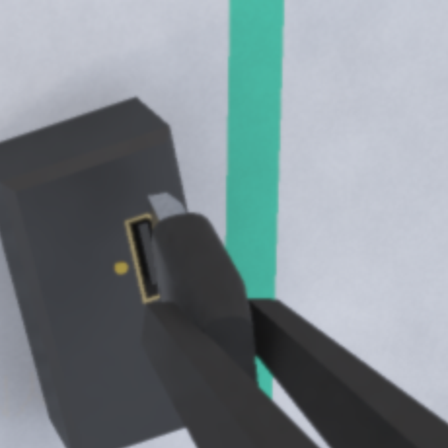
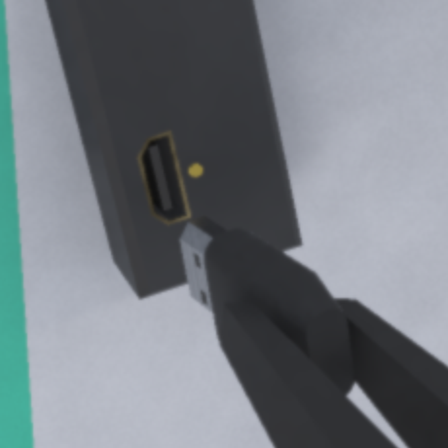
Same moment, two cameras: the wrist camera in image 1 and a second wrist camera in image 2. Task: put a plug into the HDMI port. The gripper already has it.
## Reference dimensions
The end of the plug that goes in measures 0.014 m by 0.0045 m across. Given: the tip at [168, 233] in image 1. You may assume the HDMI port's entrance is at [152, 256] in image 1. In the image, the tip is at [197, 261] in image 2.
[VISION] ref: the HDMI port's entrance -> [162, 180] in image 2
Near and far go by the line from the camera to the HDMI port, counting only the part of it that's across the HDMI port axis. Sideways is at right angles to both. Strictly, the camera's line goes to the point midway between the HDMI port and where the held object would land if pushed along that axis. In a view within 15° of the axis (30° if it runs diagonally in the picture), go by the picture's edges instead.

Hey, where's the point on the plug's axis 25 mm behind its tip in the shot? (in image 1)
[220, 337]

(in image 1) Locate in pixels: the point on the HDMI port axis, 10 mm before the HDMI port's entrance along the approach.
[180, 289]

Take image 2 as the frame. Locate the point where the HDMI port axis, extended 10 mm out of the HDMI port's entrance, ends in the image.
[188, 209]

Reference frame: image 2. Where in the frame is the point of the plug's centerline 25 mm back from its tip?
[307, 339]

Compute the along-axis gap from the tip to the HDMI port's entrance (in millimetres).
9.2 mm

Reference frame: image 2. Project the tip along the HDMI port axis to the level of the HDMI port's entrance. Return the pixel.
[173, 232]

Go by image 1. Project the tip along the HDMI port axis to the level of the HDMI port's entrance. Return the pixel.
[142, 205]

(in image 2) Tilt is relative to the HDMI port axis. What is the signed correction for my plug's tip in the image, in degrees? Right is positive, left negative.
10°

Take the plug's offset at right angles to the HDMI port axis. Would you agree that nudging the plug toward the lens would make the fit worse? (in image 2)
No

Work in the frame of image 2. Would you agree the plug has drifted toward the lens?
No

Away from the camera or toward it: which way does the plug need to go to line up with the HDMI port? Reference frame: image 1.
away
